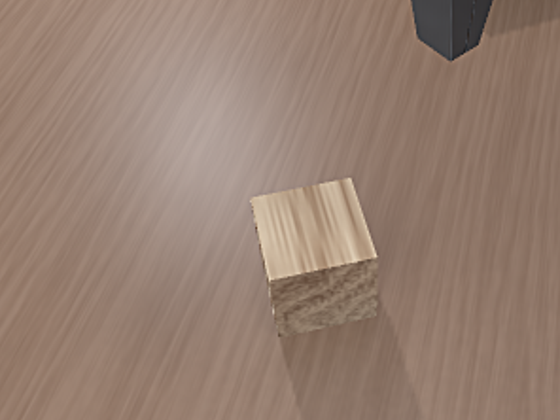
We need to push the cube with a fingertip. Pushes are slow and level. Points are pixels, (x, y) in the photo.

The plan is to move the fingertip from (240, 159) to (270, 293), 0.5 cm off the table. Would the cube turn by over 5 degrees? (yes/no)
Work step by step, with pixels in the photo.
In the photo, it goes mostly down.
The center of mass is at (314, 258). Projected to the push's height, it's at (316, 278).
The push's line passes left of the center of mass.
Pushing down, left of the center of mass, turns it counterclockwise.
Answer: yes
